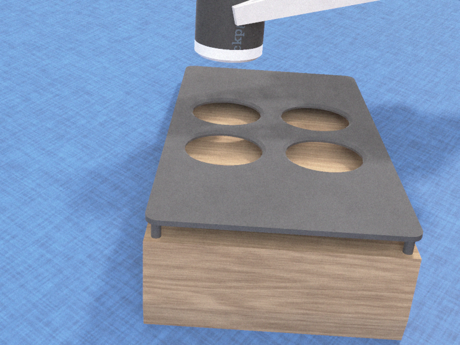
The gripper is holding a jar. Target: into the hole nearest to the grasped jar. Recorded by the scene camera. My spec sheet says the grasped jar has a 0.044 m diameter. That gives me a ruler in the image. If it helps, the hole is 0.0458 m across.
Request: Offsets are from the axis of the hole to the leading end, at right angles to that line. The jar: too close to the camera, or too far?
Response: Too far
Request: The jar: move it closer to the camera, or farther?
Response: Closer
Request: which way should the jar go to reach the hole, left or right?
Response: right
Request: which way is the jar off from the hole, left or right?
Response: left
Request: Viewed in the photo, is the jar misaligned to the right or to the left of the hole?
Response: Left
